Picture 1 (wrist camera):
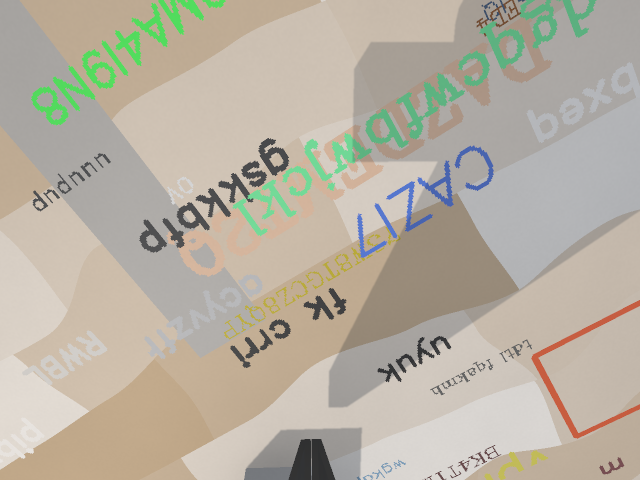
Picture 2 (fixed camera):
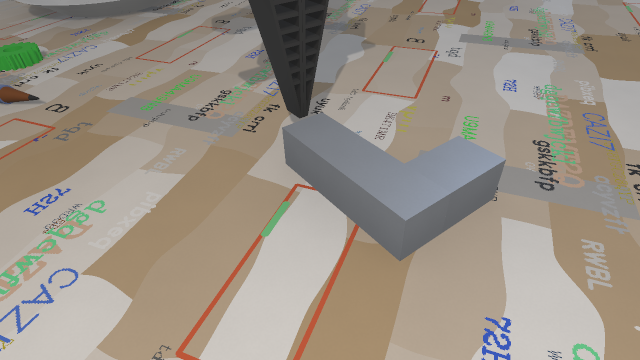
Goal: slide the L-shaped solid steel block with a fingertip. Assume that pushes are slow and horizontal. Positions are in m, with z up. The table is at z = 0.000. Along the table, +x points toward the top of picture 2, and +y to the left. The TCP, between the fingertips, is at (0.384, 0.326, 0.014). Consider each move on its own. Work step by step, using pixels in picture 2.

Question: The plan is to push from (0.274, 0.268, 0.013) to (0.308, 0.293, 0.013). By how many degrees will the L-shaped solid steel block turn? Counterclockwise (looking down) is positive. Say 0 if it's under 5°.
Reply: Center of mass: (383, 177)
Path: (465, 276) to (374, 206)
Looking along the push, its line passes 0.018 m left of the center of mass.
Pushing on the left turns it clockwise.
Answer: -18

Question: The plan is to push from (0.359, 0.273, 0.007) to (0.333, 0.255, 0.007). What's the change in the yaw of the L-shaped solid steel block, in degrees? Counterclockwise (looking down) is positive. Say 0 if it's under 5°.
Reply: Center of mass: (383, 177)
Path: (402, 147) to (453, 178)
Looking along the push, its line passes 0.028 m left of the center of mass.
Pushing on the left turns it clockwise.
Answer: -18

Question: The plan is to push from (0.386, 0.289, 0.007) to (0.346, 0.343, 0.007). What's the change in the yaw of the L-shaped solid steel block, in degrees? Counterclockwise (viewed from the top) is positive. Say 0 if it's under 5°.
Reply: Center of mass: (383, 177)
Path: (365, 120) to (260, 164)
Looking along the push, its line passes 0.047 m right of the center of mass.
Pushing on the right turns it counterclockwise.
Answer: 39

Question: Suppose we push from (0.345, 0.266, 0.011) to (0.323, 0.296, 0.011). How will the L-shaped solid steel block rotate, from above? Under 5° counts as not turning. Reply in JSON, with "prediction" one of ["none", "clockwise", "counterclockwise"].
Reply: Center of mass: (383, 177)
Path: (424, 155) to (363, 187)
The line of the push goes through the center of mass.
That leaves almost no lever to turn it.
Answer: {"prediction": "none"}

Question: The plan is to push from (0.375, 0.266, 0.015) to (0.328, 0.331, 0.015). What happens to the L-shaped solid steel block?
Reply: Center of mass: (383, 177)
Path: (412, 115) to (280, 173)
Looking along the push, its line passes 0.025 m right of the center of mass.
Pushing on the right turns it counterclockwise.
Answer: It slides, and turns counterclockwise by about 50° (seen from above).

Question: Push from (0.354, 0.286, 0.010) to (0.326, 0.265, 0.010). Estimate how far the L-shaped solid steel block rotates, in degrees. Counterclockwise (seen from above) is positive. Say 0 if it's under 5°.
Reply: Center of mass: (383, 177)
Path: (378, 148) to (434, 183)
Looking along the push, its line passes 0.015 m left of the center of mass.
Pushing on the left turns it clockwise.
Answer: -11
